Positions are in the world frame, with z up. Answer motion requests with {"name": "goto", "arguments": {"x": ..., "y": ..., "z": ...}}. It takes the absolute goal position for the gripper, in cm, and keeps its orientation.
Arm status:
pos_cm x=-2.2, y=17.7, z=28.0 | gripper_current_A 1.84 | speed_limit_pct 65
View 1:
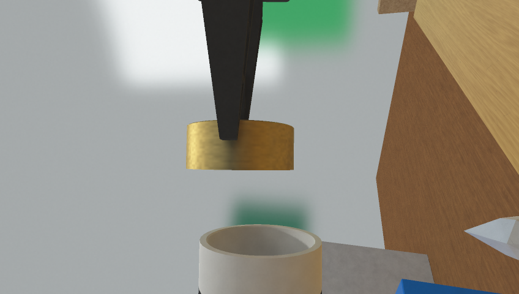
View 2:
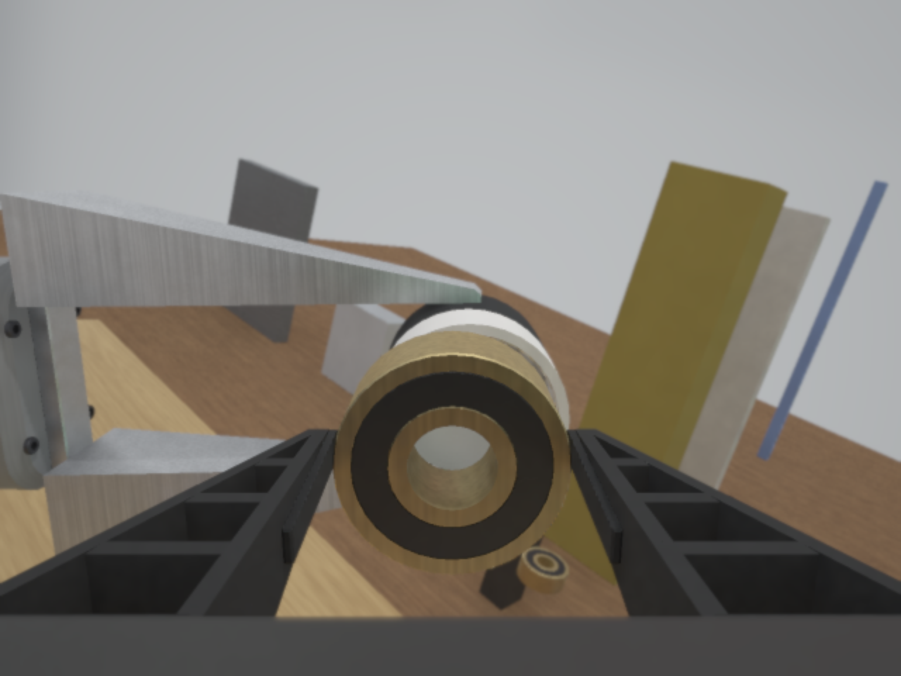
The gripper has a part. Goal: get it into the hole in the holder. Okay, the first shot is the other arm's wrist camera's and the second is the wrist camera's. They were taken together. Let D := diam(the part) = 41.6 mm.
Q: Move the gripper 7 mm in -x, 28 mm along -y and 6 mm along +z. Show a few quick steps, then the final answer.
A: Now at x=-2.2, y=17.7, z=28.0
Move by x=-0.7, y=-2.8, z=0.6
x: -2.2 - 0.7 = -2.9
y: 17.7 - 2.8 = 14.9
z: 28.0 + 0.6 = 28.6
Answer: {"name": "goto", "arguments": {"x": -2.9, "y": 14.9, "z": 28.6}}
